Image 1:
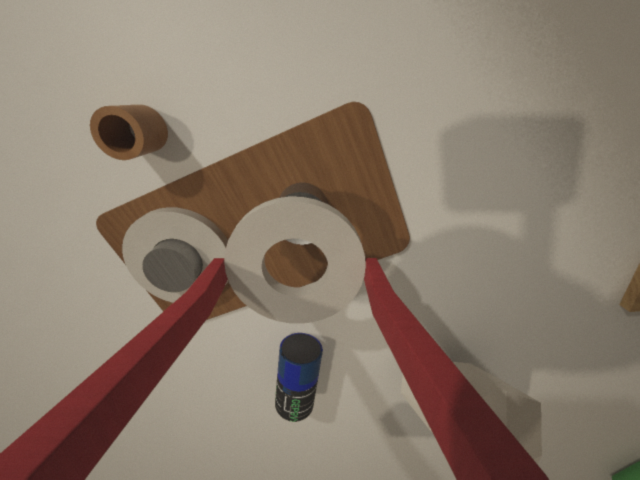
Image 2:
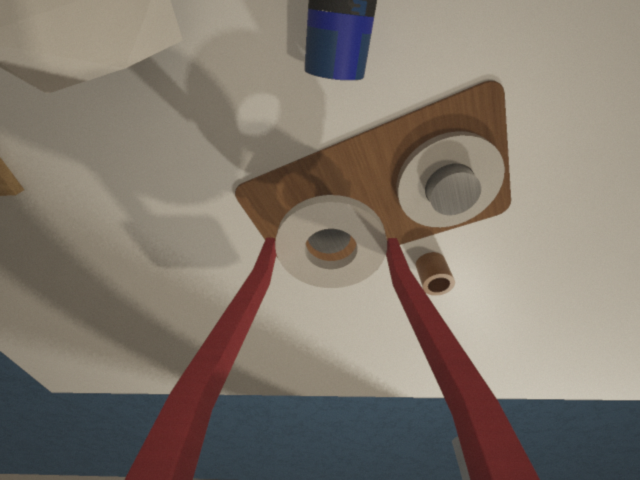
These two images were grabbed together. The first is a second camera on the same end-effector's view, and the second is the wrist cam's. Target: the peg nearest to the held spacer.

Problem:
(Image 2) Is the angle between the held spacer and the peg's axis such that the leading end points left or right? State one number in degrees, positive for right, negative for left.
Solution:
0.2
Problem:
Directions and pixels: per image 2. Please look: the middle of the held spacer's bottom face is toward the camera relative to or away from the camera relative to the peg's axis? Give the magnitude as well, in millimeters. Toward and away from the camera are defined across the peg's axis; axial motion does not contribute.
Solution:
toward, 11.2 mm
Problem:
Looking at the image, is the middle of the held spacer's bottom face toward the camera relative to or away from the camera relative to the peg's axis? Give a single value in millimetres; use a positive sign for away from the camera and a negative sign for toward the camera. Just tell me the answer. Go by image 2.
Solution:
-11.2
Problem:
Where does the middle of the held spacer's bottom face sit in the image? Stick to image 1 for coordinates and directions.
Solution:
[296, 260]
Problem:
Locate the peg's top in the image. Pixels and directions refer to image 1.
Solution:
[301, 219]
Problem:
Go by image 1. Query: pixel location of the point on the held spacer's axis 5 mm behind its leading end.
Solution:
[295, 266]
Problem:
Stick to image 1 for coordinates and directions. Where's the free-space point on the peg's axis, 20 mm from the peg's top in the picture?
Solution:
[298, 237]
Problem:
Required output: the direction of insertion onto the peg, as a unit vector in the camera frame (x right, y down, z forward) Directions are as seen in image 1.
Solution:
[0.00, -0.43, 0.90]
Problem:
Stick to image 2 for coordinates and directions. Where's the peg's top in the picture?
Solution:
[328, 237]
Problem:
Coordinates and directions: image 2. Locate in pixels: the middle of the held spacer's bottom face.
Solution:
[330, 242]
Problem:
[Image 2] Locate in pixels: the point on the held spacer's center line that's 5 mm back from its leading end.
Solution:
[330, 248]
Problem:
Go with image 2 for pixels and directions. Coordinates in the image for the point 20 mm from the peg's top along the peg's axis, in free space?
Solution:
[328, 259]
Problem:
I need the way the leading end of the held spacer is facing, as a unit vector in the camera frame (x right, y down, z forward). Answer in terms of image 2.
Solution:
[0.03, -0.62, 0.79]
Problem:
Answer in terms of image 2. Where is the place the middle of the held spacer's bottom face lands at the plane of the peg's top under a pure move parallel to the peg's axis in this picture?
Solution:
[330, 221]
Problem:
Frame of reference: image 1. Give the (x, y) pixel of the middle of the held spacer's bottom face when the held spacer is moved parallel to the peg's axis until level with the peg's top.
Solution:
[299, 241]
